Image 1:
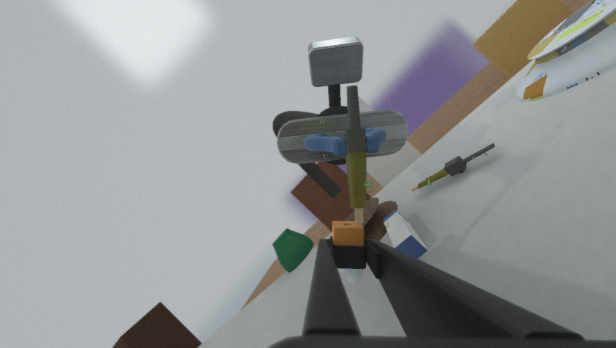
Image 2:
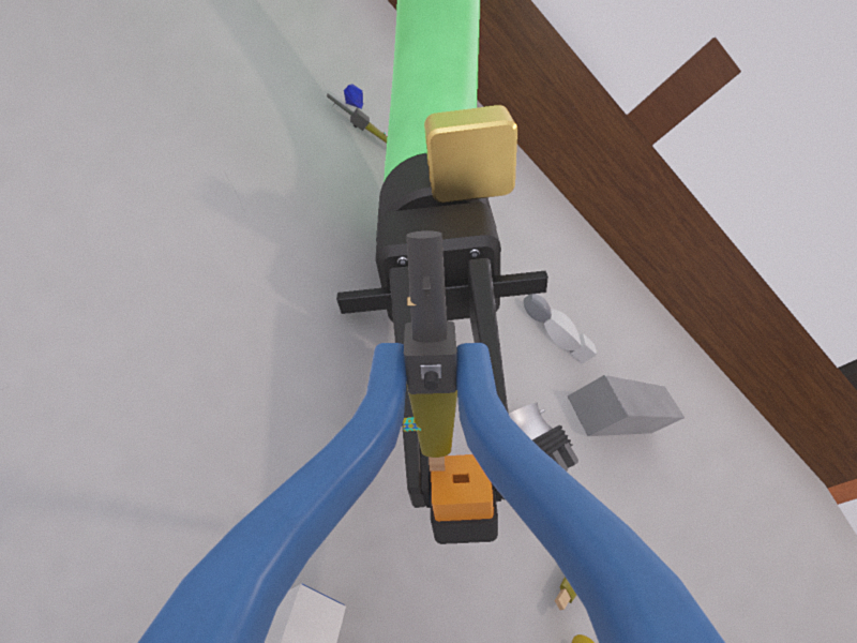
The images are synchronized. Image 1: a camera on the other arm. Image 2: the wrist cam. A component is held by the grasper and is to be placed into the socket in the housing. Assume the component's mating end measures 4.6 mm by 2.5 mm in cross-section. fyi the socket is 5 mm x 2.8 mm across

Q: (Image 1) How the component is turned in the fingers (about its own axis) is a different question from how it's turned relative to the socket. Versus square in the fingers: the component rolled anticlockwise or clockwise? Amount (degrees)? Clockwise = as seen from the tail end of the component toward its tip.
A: Anticlockwise, 1°
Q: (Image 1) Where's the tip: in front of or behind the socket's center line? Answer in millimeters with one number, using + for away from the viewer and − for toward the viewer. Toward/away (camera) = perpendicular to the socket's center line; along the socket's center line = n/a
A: -2.0
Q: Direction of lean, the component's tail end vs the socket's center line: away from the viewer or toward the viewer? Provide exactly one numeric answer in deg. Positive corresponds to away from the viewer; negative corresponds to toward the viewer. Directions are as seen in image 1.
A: 1
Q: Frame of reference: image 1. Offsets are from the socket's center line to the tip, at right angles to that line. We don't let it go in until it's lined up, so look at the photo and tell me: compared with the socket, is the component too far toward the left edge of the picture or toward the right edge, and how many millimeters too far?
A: Toward the right edge, 7.3 mm
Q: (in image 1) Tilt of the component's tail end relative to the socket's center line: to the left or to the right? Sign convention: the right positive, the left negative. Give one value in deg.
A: -4
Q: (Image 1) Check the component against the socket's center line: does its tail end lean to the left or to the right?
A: Left
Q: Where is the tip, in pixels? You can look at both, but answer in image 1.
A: (359, 223)
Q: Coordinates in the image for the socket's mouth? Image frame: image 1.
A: (347, 224)
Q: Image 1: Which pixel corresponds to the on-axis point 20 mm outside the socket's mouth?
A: (347, 192)
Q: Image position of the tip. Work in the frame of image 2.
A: (437, 467)
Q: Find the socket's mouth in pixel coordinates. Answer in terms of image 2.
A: (460, 478)
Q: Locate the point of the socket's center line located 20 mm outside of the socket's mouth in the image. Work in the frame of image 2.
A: (457, 440)
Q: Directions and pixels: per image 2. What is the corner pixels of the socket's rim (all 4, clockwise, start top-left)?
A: (452, 474), (468, 473), (469, 482), (452, 483)
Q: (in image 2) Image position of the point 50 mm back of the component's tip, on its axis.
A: (431, 358)
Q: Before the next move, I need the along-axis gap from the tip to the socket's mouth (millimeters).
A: 1.8 mm
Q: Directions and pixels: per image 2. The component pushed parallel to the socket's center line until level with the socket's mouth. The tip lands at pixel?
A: (437, 470)
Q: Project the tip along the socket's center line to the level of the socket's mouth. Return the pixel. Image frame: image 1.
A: (359, 225)
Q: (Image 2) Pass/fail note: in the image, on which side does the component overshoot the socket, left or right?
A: Left
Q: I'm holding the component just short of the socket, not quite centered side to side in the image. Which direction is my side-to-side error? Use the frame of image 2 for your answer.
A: Leftward.
